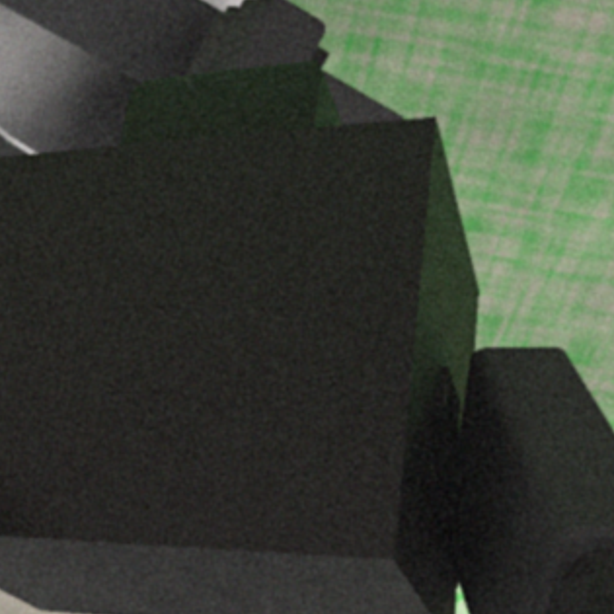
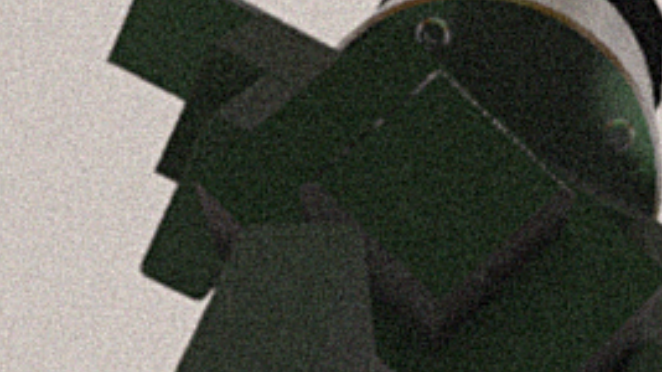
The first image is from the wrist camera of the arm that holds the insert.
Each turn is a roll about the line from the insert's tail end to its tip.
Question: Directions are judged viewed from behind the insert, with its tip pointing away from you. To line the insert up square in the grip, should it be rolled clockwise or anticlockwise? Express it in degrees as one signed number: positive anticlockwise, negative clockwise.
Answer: -20
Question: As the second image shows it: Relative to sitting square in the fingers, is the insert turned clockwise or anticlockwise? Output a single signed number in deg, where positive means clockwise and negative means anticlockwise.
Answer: 20
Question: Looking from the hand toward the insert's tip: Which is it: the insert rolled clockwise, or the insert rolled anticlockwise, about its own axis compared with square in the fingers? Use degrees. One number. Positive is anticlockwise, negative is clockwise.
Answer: 20
